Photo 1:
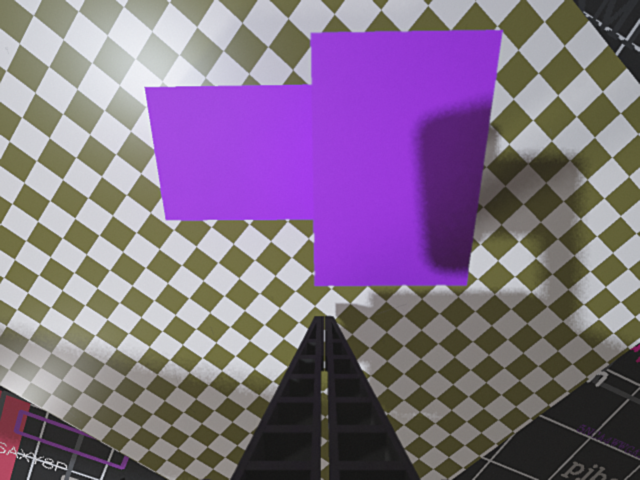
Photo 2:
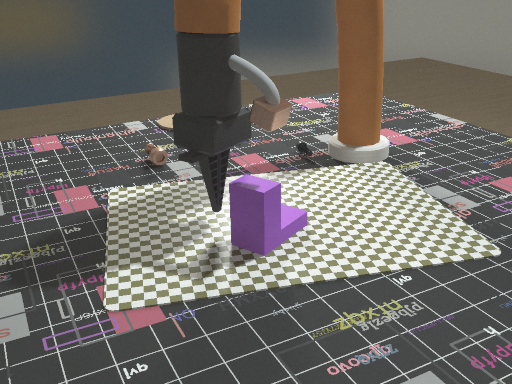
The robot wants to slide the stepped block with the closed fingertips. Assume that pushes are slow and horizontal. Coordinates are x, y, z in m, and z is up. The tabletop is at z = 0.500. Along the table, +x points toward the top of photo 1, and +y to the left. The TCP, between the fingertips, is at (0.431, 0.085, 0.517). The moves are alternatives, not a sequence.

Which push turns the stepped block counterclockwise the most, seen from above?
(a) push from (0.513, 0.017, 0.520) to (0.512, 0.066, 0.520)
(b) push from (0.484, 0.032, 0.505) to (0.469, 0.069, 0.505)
(a)

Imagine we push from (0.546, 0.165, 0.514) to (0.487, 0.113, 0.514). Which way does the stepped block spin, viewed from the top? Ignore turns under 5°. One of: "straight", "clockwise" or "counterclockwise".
counterclockwise

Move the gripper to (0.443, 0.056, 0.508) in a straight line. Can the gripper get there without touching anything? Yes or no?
Yes

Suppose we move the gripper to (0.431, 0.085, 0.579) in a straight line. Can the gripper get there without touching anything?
Yes

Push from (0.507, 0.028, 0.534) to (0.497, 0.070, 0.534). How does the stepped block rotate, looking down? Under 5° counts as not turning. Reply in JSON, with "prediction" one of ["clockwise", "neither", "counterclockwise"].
{"prediction": "neither"}

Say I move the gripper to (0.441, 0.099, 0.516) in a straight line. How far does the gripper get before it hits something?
All the way

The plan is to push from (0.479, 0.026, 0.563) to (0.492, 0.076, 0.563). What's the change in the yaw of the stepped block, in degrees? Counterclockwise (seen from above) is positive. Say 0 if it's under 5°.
0

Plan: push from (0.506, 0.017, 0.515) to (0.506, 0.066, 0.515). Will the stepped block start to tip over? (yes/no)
no
